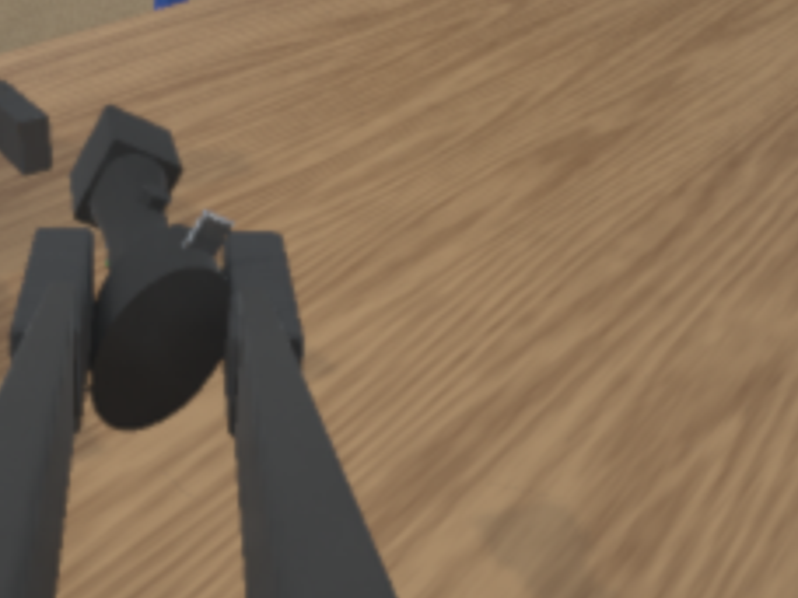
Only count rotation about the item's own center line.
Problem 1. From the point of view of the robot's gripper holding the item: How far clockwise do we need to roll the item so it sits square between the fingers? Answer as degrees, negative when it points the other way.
-26
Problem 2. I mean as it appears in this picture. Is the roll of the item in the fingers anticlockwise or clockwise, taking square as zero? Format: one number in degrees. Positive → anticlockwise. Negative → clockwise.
-26
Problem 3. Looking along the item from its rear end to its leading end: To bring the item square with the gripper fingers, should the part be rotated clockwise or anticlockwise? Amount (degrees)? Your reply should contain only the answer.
26° anticlockwise
